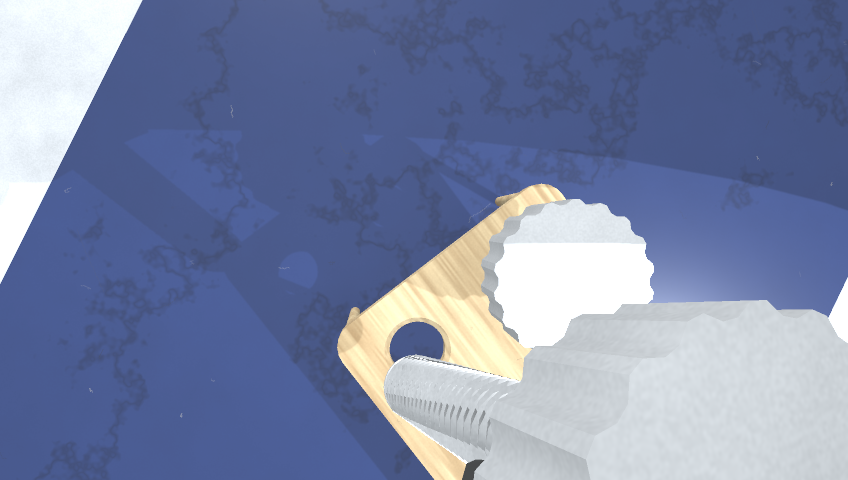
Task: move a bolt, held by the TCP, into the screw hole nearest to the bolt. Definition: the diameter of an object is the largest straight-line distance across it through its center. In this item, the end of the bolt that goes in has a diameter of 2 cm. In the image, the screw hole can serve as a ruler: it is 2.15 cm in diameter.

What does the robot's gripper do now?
Tilt the bolt's rear end 12.9° left and 9.5° down in the image, pivoting on its tip. Shift the bolt 4.2 mm right and 3.2 mm up in the image. Then push it straight in.
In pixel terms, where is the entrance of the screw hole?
(417, 350)
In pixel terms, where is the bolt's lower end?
(412, 385)
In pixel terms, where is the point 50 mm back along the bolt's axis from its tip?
(476, 415)
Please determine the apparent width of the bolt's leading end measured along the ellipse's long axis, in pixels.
59 px
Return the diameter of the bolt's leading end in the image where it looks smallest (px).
53 px
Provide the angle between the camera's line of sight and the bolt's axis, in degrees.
18.4°
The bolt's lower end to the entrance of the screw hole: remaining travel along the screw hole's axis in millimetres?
Hard to tell from nearly end-on: about 29 to 50 mm. A look from the side would settle it.
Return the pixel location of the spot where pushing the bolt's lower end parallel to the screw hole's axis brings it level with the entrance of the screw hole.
(406, 359)
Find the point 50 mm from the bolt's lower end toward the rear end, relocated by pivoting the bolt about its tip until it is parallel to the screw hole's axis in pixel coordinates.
(428, 456)
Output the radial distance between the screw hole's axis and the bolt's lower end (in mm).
5.3 mm
